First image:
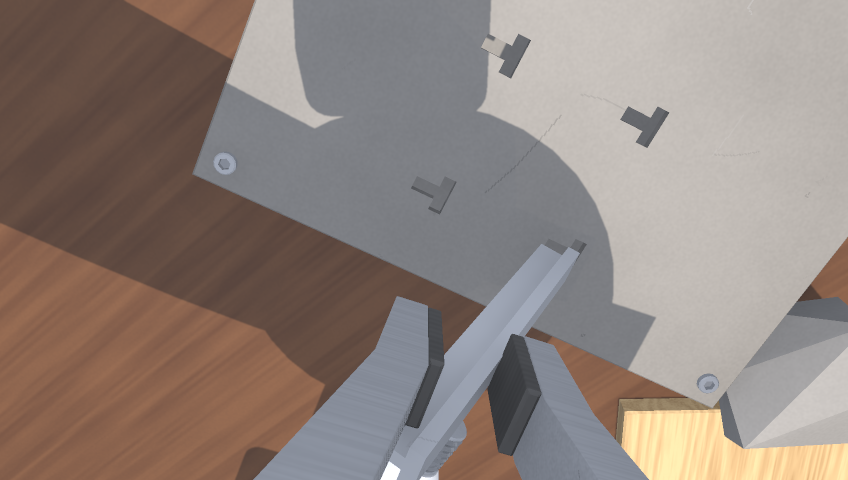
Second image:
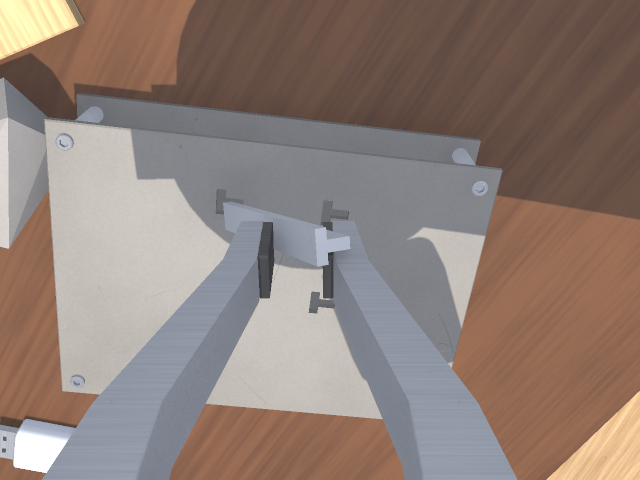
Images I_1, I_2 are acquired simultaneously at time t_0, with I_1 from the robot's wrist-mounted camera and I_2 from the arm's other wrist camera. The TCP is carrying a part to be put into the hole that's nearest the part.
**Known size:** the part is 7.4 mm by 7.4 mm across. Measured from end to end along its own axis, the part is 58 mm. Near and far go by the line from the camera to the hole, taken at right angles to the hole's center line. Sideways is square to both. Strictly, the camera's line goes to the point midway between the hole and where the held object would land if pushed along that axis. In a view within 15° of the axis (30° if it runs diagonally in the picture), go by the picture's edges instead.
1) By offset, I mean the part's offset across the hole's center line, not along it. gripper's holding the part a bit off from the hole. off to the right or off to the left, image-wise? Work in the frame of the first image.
to the left
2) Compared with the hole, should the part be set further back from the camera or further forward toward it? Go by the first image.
Further back
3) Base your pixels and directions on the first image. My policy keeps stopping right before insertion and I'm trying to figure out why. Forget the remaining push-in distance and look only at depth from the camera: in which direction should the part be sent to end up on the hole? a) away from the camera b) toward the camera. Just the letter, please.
a
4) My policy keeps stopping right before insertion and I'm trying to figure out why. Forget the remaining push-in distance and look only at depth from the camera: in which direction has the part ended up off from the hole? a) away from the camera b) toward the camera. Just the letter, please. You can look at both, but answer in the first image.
b
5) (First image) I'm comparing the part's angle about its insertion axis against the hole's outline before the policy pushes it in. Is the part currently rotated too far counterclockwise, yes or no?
Yes.
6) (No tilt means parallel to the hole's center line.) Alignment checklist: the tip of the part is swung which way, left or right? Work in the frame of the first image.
right
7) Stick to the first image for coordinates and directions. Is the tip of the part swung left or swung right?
It's swung right.
